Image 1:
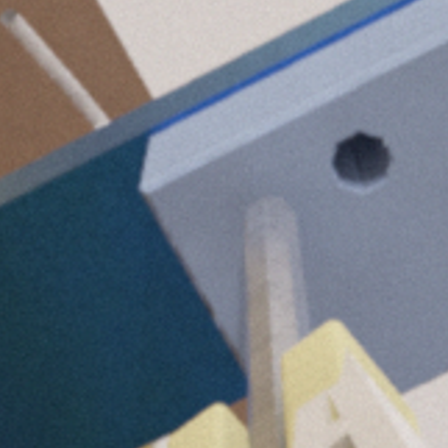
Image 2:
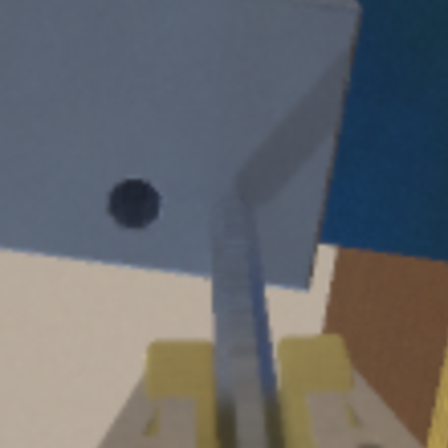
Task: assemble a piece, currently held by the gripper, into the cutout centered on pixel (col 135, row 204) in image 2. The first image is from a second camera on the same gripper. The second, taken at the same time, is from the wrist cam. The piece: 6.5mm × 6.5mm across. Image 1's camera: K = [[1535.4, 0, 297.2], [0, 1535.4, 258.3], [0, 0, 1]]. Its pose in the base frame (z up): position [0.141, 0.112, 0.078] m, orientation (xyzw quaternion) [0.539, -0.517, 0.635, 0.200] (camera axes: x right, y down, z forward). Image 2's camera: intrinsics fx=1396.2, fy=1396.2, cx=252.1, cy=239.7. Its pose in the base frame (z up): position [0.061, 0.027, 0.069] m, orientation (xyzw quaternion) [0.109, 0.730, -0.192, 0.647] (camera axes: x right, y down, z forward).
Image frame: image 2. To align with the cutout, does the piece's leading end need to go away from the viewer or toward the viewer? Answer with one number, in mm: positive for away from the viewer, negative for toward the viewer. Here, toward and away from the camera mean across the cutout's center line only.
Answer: -0.9

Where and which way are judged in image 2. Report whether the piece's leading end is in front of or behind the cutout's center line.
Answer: Behind

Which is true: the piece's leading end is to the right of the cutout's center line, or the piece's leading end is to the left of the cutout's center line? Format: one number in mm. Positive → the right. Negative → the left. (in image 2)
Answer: 14.1
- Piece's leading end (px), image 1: (269, 220)
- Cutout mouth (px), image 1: (361, 162)
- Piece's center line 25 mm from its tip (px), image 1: (274, 284)
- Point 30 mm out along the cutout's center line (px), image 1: (382, 232)
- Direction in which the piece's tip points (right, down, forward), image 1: [-0.04, -0.32, 0.95]
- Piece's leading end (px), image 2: (232, 217)
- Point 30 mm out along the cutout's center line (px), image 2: (125, 275)
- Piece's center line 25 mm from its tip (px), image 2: (236, 277)
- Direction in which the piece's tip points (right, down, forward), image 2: [-0.04, -0.32, 0.95]
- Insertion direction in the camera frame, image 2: [-0.04, -0.32, 0.95]
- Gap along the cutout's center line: 2.3 mm
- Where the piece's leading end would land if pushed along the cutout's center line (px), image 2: (231, 213)
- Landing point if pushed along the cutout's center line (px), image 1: (269, 214)

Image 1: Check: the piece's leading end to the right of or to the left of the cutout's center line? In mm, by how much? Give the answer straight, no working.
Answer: Left, 13.3 mm

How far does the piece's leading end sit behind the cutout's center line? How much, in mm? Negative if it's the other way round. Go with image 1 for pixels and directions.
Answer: 4.9

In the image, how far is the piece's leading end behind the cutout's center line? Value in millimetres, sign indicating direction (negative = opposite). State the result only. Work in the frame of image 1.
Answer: 4.9
